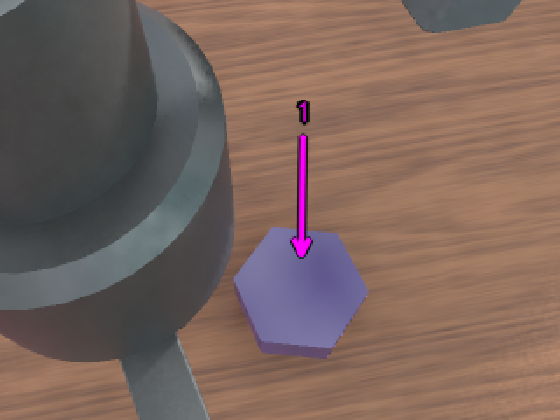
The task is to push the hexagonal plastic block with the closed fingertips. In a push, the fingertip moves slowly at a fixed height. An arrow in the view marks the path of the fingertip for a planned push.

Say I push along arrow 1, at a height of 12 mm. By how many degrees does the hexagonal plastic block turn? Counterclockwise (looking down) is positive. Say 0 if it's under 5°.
0
